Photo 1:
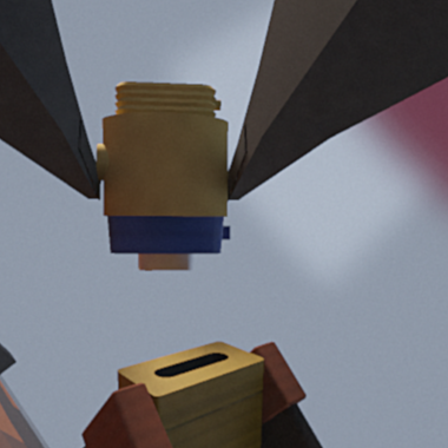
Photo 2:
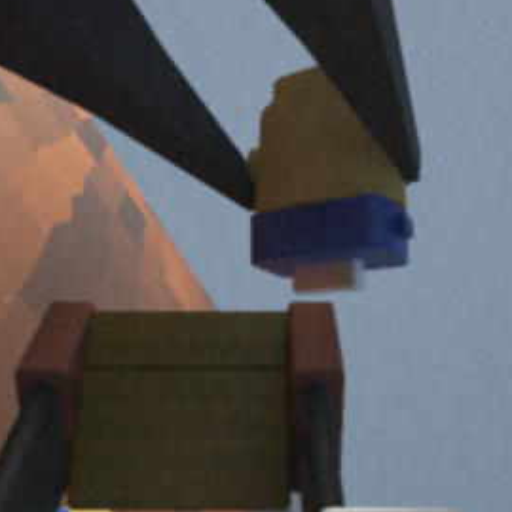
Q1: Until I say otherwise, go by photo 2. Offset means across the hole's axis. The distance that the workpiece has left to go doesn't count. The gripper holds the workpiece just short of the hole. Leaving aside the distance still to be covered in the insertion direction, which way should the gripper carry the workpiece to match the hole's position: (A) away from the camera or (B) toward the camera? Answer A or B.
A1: B

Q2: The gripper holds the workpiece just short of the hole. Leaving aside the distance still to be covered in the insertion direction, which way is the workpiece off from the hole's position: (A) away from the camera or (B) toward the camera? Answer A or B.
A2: A

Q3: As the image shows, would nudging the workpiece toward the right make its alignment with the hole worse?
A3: Yes

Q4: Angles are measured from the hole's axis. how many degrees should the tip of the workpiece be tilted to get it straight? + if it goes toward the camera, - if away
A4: -3.2°

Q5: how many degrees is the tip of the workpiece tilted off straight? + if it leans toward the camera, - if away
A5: +3.2°

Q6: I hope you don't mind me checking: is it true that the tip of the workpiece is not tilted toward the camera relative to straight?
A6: No

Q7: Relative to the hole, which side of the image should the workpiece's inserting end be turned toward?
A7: Right
